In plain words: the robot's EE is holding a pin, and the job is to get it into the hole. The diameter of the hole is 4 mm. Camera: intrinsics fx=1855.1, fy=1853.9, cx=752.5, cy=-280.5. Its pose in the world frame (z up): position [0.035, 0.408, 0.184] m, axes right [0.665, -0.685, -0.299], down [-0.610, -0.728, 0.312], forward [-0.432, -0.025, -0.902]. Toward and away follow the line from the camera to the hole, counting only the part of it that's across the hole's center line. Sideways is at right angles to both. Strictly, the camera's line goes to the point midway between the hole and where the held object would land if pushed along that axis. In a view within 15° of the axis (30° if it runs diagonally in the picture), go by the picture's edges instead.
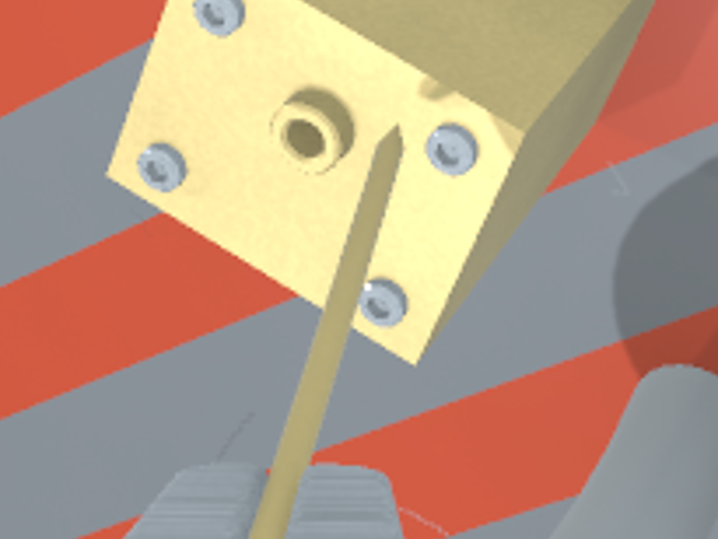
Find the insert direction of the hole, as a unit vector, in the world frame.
[0.00, 0.00, -1.00]
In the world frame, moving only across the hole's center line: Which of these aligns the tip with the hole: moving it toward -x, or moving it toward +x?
-x
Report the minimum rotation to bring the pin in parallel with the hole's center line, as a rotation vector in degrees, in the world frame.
[-14, -11, 0]
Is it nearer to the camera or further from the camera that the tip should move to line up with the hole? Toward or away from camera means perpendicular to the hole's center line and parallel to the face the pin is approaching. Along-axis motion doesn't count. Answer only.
Further
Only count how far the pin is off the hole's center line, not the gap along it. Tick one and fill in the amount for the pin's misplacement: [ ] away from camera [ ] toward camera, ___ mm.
Toward camera, 10.3 mm
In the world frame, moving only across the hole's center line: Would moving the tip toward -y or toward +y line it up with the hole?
+y
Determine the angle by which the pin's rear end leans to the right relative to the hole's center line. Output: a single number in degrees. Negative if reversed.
14
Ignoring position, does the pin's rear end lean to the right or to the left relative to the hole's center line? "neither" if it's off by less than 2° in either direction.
Right
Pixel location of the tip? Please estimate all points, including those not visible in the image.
[397, 125]
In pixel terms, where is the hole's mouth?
[303, 141]
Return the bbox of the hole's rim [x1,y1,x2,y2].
[284, 122, 322, 159]
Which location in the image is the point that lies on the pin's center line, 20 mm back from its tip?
[354, 261]
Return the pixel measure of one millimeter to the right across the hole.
10.6
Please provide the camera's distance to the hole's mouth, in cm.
18.5 cm
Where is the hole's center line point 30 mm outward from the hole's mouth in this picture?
[108, 335]
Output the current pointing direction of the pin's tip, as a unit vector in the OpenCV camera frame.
[-0.01, -0.35, 0.94]
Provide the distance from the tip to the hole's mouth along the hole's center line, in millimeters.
1.1
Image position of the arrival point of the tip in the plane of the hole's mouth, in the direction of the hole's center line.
[403, 119]
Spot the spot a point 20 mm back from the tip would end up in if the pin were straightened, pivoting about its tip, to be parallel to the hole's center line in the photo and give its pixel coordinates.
[282, 249]
